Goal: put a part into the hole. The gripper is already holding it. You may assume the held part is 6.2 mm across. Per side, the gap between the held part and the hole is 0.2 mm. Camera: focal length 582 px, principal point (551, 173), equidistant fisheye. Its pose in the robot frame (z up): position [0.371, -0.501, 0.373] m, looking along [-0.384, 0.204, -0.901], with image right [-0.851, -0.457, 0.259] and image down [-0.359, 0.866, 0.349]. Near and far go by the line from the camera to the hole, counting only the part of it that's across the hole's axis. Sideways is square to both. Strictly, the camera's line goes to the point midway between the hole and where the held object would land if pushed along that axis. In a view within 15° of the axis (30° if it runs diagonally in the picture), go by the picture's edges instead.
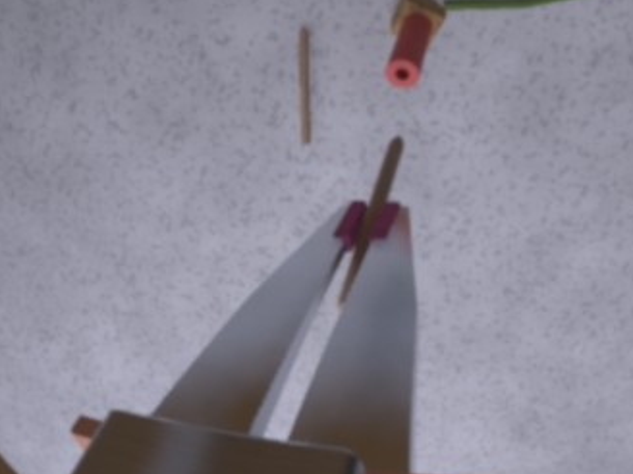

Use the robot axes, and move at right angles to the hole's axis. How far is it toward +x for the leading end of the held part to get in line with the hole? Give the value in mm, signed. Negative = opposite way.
5.7
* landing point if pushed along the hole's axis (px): (414, 77)

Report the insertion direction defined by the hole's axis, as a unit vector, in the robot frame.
[0.00, -0.45, -0.89]
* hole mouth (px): (402, 74)
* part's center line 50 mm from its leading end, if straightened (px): (374, 240)
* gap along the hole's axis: 39.6 mm
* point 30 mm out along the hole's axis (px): (389, 118)

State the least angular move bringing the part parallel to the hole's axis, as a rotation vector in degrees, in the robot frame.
[3, -2, 1]

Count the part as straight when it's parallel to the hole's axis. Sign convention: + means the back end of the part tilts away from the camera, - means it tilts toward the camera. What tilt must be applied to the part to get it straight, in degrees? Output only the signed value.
-3
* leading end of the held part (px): (399, 138)
